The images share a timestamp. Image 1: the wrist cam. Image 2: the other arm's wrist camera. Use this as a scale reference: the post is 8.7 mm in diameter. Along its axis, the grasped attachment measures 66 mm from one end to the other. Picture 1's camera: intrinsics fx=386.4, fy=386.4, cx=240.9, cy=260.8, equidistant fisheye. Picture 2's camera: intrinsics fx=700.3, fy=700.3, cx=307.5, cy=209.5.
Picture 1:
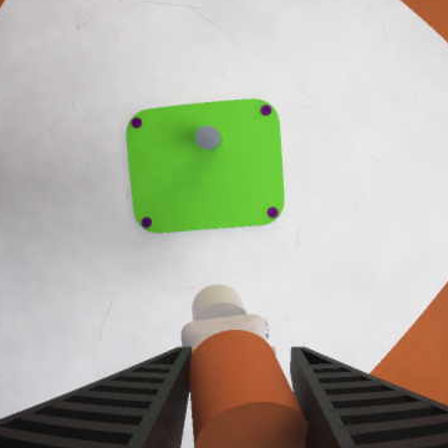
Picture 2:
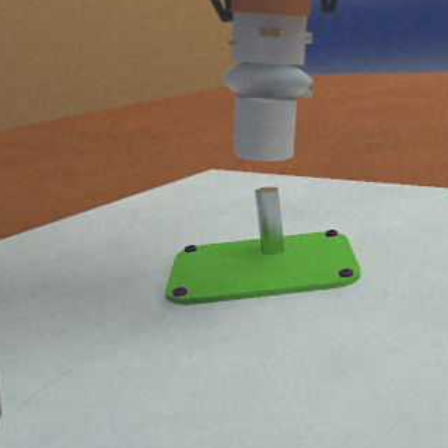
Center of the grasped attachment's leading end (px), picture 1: [217, 308]
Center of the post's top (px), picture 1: [207, 137]
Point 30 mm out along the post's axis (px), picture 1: [198, 132]
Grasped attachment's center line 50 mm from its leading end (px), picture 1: [240, 397]
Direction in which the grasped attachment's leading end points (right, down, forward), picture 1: [-0.15, -0.27, 0.95]
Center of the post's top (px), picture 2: [266, 189]
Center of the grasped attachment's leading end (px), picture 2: [263, 154]
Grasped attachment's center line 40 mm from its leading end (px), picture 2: [270, 7]
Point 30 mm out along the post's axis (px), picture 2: [257, 108]
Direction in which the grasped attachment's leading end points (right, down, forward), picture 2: [-0.06, 0.96, 0.28]
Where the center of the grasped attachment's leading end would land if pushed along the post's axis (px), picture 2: [272, 235]
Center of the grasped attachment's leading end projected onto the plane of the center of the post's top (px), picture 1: [221, 284]
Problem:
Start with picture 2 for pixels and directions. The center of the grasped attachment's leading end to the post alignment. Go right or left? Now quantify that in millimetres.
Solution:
Left, 0.2 mm
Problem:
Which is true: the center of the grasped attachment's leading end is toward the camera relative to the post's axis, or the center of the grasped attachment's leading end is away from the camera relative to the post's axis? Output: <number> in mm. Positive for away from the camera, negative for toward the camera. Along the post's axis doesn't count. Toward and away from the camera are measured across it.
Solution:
-55.8
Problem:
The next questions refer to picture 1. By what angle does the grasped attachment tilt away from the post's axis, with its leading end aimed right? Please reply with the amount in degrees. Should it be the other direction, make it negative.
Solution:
-9
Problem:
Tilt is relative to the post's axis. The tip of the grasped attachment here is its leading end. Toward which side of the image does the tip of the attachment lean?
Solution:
Left
